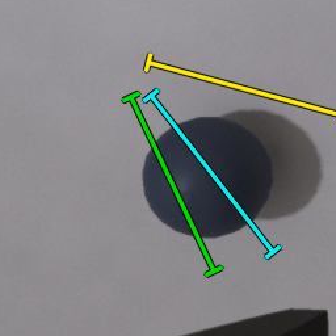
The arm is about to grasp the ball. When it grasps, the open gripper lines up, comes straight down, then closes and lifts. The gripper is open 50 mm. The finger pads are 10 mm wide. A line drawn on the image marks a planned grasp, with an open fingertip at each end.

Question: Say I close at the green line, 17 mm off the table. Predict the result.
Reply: It's held firmly, and lifts cleanly.
